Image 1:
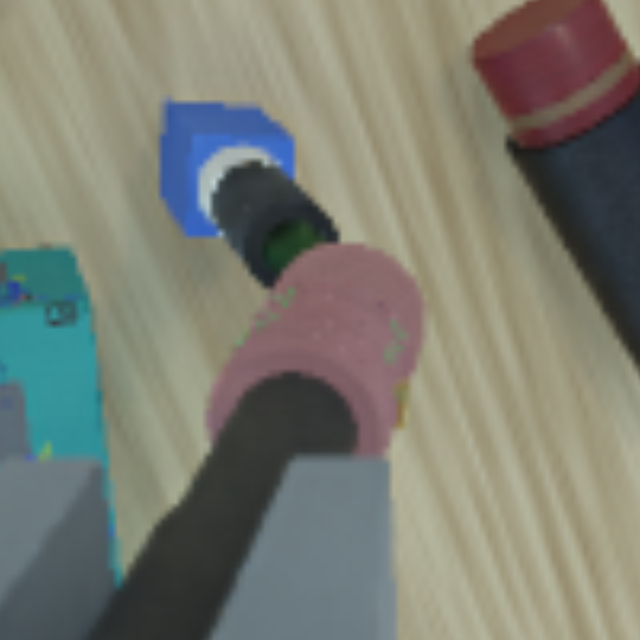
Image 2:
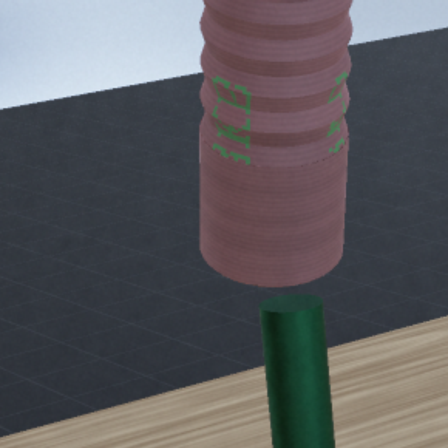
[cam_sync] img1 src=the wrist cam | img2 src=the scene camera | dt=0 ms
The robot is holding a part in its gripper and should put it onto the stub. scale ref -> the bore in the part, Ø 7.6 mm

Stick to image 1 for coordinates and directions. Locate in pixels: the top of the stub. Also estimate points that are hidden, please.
(351, 317)
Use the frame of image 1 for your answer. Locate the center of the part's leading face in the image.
(348, 317)
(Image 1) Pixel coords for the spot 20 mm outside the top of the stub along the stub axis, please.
(398, 372)
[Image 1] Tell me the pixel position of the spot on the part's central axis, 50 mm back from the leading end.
(252, 521)
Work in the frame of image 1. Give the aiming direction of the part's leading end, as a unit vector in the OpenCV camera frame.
[0.00, -0.31, 0.95]
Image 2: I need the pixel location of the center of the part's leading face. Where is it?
(271, 248)
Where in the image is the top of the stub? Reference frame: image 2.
(290, 303)
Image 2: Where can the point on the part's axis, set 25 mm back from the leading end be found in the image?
(276, 35)
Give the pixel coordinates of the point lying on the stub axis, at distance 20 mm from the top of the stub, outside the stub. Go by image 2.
(274, 121)
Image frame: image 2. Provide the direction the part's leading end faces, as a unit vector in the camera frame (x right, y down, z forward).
[-0.07, 0.79, 0.61]
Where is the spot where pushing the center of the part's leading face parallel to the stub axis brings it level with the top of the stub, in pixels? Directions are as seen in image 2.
(277, 309)
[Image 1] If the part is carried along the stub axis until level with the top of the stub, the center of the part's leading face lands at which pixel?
(334, 300)
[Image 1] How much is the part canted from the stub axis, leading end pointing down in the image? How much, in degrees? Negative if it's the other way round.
-1
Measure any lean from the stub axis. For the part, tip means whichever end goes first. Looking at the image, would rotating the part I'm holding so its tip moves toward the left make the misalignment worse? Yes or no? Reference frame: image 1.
No
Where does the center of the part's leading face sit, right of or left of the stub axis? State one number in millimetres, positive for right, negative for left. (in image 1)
-1.6
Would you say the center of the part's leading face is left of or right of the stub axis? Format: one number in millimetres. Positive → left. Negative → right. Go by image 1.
1.6
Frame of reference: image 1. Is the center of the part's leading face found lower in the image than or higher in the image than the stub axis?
Higher
